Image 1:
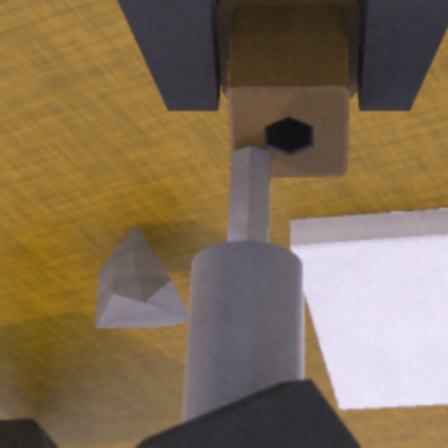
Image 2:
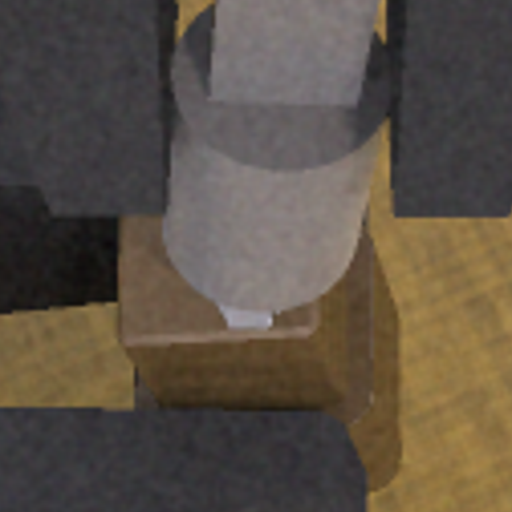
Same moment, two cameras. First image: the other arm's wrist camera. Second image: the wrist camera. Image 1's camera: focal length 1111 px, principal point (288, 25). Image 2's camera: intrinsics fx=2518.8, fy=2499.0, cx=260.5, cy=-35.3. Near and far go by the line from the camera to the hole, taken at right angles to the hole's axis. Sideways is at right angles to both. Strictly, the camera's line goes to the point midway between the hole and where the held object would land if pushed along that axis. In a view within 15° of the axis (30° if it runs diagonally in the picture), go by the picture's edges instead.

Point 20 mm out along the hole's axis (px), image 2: (138, 90)
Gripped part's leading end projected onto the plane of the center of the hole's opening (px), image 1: (251, 152)
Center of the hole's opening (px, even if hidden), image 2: (216, 248)
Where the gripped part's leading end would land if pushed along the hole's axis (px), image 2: (251, 304)
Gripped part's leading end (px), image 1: (251, 156)
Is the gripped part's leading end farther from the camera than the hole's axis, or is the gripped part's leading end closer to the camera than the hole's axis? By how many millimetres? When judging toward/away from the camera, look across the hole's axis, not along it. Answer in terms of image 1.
Farther, 2.1 mm
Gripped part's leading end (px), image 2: (249, 300)
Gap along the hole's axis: 0.5 mm
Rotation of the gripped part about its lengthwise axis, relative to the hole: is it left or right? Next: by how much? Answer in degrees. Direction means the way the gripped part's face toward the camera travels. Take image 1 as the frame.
0°
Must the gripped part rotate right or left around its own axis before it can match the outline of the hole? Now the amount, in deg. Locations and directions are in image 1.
0°
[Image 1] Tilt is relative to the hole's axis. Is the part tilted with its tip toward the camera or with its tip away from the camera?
It's tilted 13° with its tip toward the camera.
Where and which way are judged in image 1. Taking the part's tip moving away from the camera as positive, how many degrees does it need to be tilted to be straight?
13°
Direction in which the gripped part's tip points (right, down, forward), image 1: [0.01, -0.80, 0.60]
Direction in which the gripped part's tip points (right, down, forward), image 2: [-0.06, 0.48, 0.88]
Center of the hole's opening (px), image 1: (288, 136)
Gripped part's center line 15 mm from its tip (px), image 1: (245, 318)
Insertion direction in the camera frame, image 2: [0.17, 0.48, 0.86]
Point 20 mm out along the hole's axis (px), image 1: (288, 328)
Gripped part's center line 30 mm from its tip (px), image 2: (285, 55)
